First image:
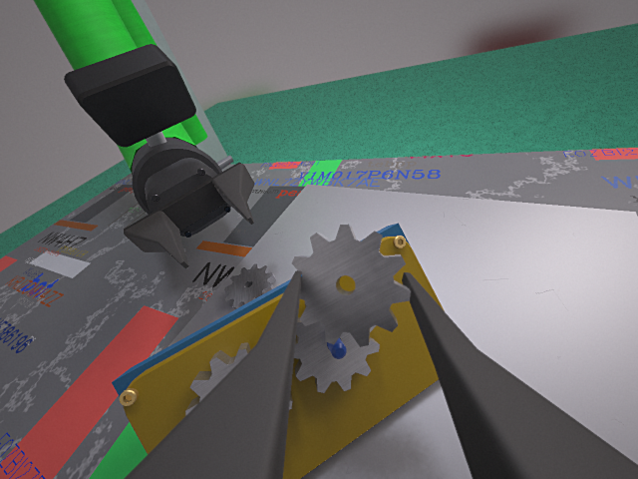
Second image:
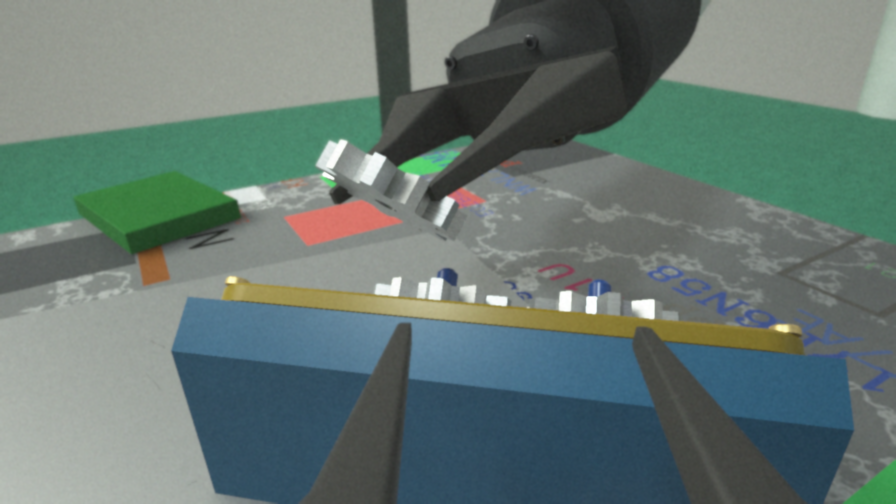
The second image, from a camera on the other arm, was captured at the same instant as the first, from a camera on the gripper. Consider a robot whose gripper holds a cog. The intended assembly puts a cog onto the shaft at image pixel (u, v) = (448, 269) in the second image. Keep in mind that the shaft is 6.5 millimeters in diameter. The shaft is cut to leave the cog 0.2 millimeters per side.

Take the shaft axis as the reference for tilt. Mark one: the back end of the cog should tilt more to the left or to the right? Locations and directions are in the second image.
left
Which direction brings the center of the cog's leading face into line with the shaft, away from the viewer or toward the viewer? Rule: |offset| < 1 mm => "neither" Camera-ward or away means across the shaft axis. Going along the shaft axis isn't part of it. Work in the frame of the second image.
Away
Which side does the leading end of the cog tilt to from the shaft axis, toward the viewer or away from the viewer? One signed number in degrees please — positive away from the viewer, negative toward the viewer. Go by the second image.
15
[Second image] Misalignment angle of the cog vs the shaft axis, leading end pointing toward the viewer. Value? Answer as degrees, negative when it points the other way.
-15
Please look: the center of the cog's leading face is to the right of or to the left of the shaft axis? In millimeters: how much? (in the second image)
Left, 21.1 mm
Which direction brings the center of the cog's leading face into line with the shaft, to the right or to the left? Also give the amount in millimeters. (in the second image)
Right, 21.1 mm
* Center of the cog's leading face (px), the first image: (348, 282)
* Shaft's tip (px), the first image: (339, 352)
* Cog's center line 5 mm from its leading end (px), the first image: (346, 284)
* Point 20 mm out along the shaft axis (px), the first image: (354, 376)
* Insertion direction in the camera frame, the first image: [-0.16, 0.06, 0.99]
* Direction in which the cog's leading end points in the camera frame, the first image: [0.25, 0.03, 0.97]
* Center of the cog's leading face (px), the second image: (385, 205)
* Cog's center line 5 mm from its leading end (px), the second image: (394, 189)
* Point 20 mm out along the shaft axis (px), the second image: (456, 211)
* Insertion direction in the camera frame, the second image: [-0.13, 0.93, -0.34]
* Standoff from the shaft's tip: 8.9 mm
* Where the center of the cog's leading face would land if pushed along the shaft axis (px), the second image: (380, 234)
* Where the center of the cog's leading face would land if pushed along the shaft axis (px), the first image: (342, 279)
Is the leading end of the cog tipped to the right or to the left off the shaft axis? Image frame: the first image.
Right
